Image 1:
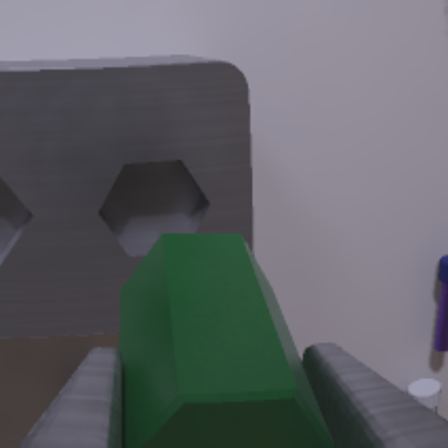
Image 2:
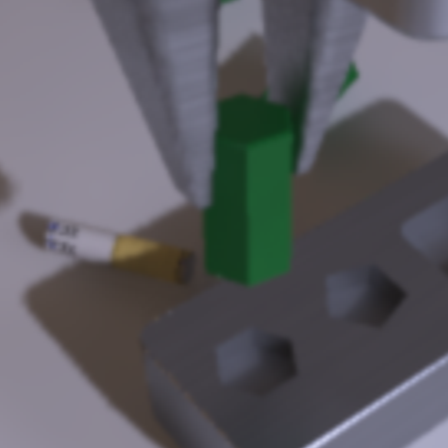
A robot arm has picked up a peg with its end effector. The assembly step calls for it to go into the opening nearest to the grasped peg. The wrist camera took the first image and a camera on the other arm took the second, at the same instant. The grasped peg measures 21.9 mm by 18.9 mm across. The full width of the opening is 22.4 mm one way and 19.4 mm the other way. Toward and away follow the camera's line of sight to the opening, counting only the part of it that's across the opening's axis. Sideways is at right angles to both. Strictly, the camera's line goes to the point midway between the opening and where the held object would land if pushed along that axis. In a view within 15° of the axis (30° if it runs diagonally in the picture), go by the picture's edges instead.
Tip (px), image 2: (246, 259)
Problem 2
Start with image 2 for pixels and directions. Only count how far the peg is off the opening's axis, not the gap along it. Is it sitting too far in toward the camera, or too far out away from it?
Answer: Too far out away from it
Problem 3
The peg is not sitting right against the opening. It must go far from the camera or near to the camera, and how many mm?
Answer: Near to the camera, by 1.6 mm.
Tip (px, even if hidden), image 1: (196, 287)
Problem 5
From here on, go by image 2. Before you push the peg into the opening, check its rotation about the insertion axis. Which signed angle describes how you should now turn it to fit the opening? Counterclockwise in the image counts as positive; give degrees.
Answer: +4°
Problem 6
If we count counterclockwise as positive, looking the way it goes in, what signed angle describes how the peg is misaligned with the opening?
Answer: -4°
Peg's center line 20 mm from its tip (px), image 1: (213, 372)
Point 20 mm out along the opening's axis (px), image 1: (173, 240)
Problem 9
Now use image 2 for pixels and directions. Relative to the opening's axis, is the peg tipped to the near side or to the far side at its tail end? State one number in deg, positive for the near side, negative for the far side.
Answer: -11
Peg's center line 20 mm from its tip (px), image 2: (245, 183)
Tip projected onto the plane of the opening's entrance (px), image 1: (156, 218)
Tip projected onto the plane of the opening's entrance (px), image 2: (250, 356)
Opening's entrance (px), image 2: (256, 361)
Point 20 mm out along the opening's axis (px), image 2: (254, 310)
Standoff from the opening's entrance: 36.4 mm
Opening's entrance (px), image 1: (155, 209)
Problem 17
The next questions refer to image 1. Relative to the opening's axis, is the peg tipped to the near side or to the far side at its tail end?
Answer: Far side
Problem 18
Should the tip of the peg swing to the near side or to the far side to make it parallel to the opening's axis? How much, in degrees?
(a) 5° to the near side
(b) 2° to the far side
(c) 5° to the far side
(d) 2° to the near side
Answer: c
